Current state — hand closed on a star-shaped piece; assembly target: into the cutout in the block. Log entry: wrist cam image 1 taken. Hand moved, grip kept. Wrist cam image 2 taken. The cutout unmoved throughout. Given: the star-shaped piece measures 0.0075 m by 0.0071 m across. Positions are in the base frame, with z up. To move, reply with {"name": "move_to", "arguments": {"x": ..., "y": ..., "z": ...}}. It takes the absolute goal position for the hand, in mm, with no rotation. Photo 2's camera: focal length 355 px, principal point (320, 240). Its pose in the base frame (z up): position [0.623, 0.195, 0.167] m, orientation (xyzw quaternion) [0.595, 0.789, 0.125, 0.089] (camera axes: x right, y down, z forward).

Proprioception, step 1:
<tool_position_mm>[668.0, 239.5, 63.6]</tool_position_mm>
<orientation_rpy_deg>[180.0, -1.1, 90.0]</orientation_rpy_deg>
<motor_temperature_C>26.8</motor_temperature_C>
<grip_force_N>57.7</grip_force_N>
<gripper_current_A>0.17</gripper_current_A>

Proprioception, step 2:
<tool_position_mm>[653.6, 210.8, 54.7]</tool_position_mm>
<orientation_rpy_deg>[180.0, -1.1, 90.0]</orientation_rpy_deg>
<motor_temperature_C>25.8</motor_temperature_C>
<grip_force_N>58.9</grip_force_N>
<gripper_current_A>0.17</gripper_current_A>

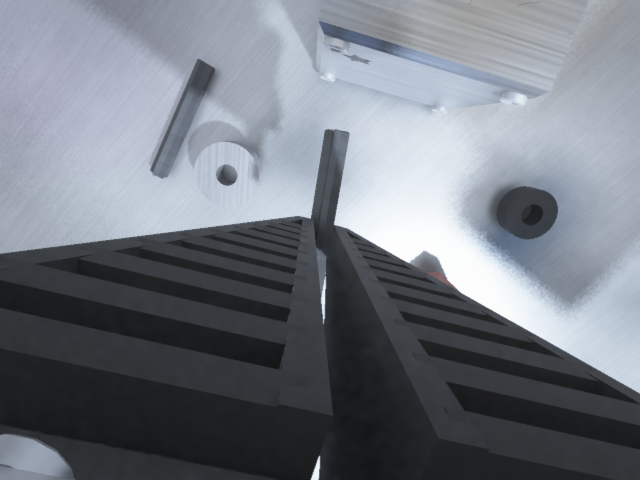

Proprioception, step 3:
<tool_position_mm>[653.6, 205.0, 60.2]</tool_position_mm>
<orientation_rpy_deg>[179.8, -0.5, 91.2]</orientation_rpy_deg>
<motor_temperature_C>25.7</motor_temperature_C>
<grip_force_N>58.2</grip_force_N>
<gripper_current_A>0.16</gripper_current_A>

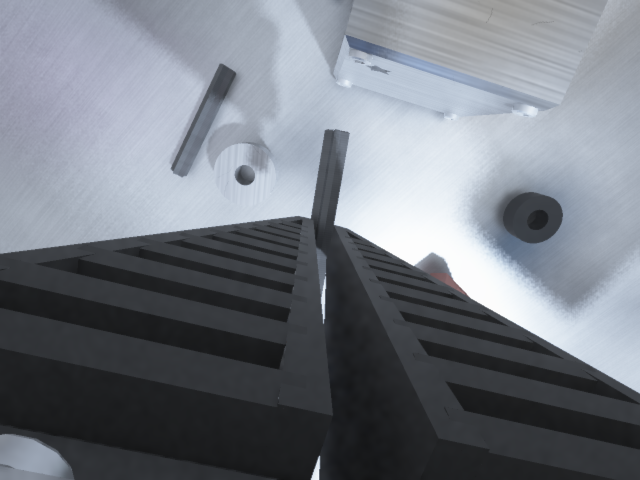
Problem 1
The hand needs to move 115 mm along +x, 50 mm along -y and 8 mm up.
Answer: {"name": "move_to", "arguments": {"x": 768.6, "y": 155.0, "z": 68.2}}
